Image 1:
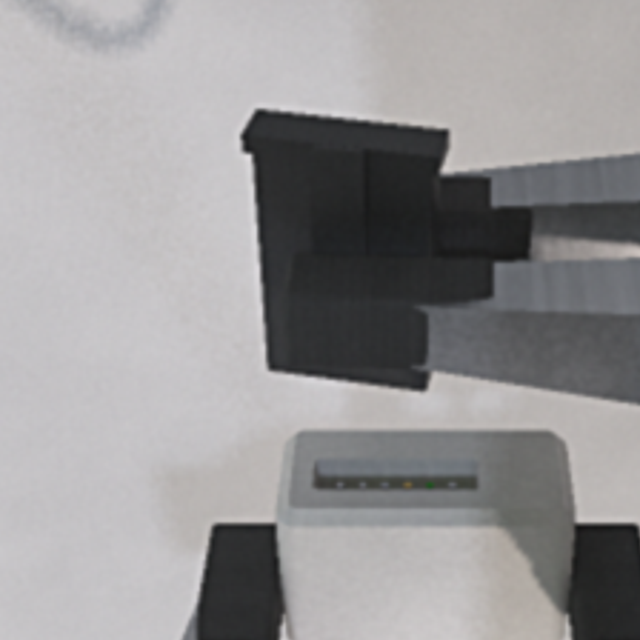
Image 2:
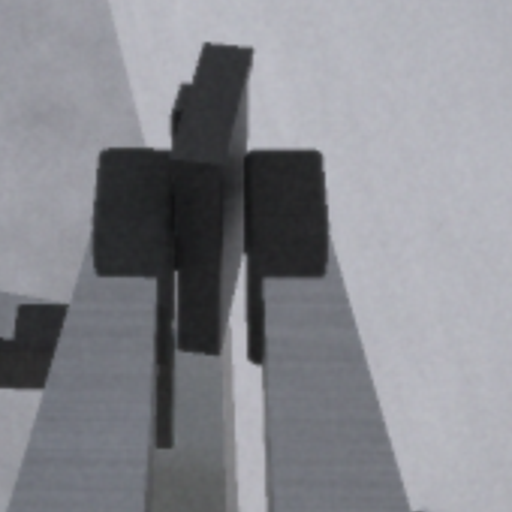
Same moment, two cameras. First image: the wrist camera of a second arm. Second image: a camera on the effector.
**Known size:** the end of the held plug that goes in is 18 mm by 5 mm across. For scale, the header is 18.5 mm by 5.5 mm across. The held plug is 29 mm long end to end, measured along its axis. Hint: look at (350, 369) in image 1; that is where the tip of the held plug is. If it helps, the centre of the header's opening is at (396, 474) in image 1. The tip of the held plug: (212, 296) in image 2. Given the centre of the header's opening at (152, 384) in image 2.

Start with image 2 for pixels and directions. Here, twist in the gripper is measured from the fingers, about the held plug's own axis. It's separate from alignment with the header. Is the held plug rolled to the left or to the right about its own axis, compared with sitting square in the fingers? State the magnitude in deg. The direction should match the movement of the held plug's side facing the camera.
left, 10 deg

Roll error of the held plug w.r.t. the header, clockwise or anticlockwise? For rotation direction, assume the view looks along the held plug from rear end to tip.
clockwise

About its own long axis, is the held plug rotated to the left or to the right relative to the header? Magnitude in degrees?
left, 11 deg

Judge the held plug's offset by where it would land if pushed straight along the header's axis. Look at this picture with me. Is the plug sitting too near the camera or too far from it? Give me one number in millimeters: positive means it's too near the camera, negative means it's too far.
-5.4 mm

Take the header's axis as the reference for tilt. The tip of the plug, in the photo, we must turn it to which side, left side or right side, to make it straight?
left

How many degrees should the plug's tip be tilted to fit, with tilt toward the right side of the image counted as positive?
-4°
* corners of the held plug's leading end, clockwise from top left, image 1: (278, 346), (435, 367), (426, 394), (265, 372)
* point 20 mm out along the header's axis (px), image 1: (393, 320)
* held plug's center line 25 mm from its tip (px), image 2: (213, 130)
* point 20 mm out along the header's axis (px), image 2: (160, 259)
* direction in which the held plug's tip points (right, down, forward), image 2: [0.00, 0.79, 0.62]
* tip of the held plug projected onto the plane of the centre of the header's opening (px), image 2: (206, 354)
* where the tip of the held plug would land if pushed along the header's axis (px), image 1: (353, 439)
